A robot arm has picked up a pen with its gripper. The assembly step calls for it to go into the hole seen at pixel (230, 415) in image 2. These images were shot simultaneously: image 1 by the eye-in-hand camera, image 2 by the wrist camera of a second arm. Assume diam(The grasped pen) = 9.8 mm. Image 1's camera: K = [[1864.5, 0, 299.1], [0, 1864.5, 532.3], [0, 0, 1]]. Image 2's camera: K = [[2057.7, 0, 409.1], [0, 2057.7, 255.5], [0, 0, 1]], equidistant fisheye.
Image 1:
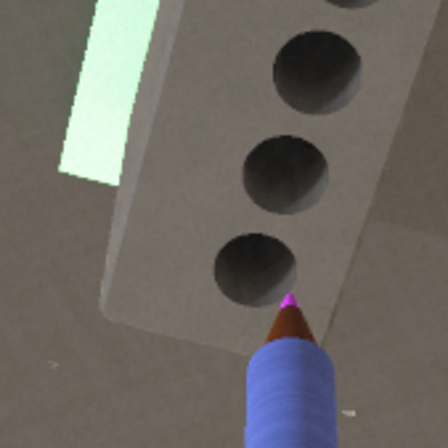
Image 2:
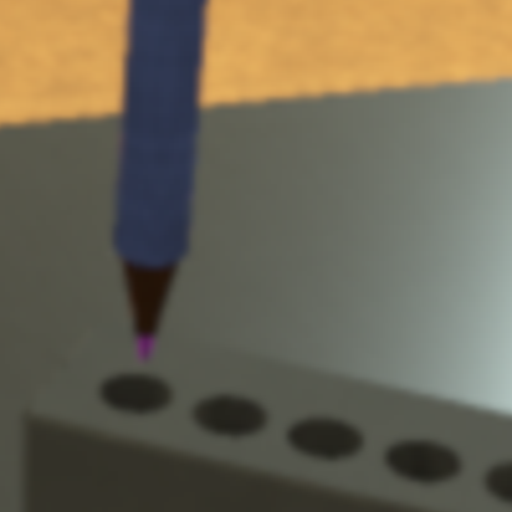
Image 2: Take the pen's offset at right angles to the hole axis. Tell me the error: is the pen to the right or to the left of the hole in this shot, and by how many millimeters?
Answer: To the left, 11.9 millimeters
